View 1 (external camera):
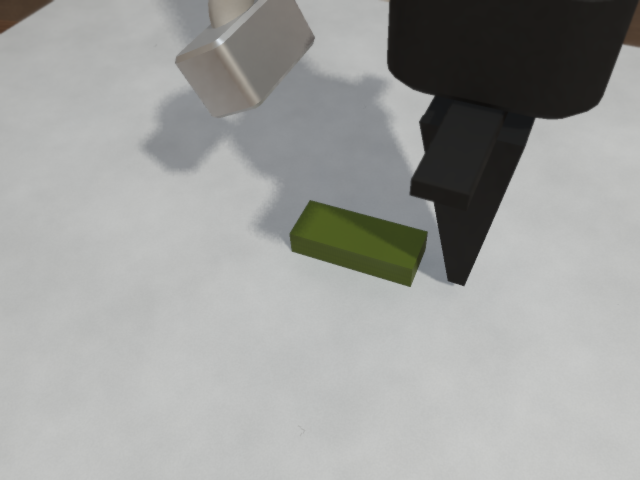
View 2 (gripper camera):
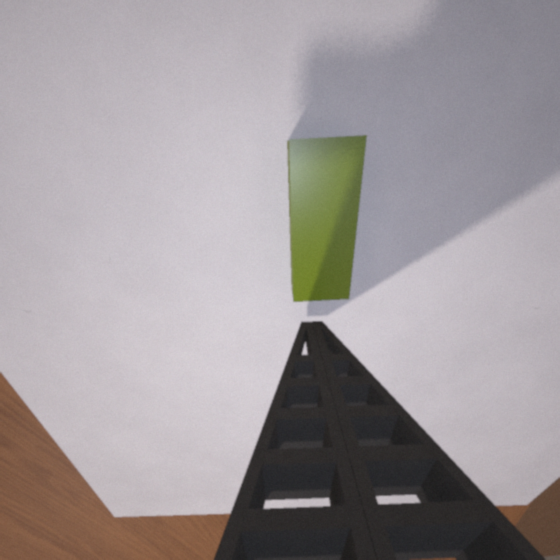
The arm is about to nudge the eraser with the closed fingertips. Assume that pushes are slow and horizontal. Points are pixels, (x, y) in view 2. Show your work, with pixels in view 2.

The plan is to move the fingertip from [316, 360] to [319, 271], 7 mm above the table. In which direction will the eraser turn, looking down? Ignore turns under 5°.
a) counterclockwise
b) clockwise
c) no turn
Center of mass: [321, 227]
The line of the push goes through the center of mass.
That leaves almost no lever to turn it.
Answer: c
